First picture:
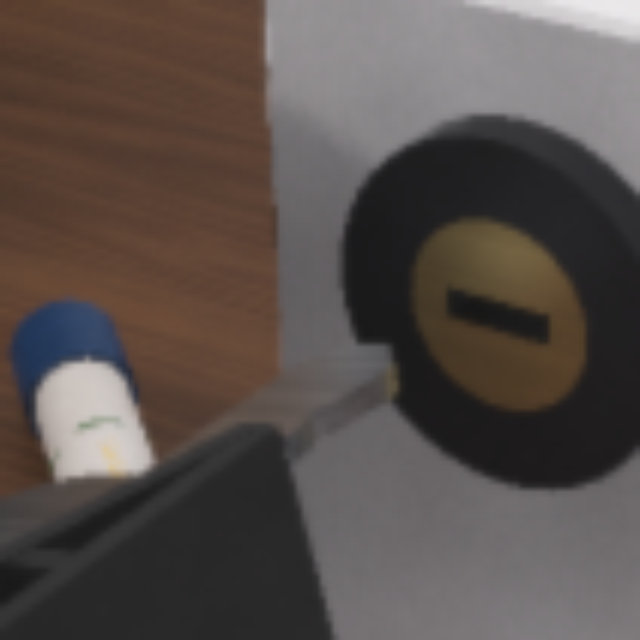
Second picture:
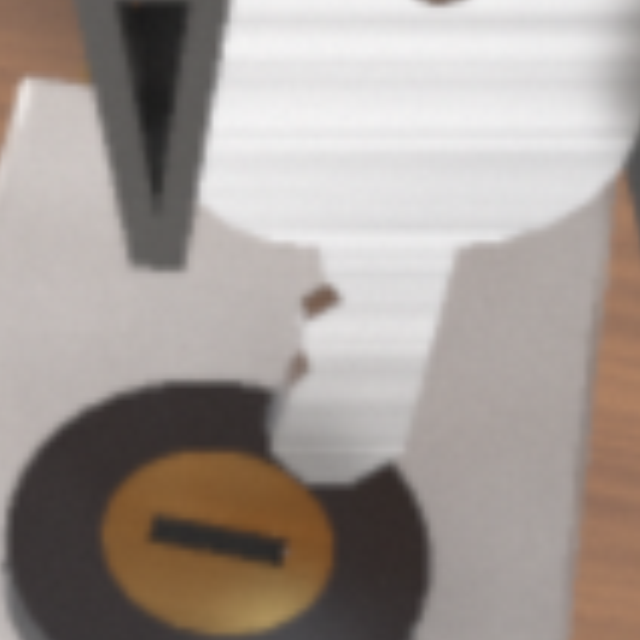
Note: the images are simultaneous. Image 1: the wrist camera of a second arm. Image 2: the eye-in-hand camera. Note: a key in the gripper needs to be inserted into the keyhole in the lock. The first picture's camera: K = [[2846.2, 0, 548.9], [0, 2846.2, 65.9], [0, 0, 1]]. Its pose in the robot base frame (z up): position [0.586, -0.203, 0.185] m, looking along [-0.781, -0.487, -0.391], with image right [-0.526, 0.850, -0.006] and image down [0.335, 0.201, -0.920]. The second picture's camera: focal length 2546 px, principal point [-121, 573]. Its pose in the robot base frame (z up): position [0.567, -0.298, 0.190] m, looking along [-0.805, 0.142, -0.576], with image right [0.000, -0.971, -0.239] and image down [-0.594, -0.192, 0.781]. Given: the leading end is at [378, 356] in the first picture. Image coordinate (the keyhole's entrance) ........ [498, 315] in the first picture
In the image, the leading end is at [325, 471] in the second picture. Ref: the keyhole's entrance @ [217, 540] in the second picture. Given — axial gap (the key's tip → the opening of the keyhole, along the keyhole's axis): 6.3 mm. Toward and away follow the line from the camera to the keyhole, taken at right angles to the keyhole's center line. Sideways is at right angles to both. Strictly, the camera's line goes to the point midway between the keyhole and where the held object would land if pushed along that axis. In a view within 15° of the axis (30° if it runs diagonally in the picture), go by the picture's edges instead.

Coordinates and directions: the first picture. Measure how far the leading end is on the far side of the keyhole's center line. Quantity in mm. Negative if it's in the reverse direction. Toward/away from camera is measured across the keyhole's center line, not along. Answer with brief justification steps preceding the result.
The first picture: leading end at [378, 356], keyhole at [498, 315]
The second picture: leading end at [325, 471], keyhole at [217, 540]
Let g be the gap along the axis, d the offset away from the first picture's camera, and s the offset downward in the first picture
s ≈ -2.6 mm
In the first picture it looks 8.0 mm out along the axis: 0.67 g + 0.74 d + 0.01 s = 8.0
In the second picture it looks 5.5 mm across the axis (right is positive): 0.74 d - 0.67 s = 5.5
Solving: g = 6.4 mm, d = 5.1 mm
So: 5.1
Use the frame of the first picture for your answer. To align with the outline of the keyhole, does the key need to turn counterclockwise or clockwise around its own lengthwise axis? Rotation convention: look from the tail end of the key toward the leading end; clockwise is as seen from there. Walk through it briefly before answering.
Across its leading end, its midline runs from [375, 343] to [381, 369]
Matched to the keyhole, that would run from [377, 343] to [378, 368]
So it's rolled about 14° counterclockwise
So: Clockwise
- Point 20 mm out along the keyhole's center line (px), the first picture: [322, 446]
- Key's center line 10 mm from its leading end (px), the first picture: [288, 421]
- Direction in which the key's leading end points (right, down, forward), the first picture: [0.53, -0.34, 0.78]
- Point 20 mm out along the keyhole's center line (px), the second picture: [256, 318]
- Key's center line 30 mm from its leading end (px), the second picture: [411, 91]
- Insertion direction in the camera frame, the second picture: [0.00, 0.59, 0.80]
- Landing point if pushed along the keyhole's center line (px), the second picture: [310, 536]
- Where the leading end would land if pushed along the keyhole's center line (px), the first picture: [431, 318]
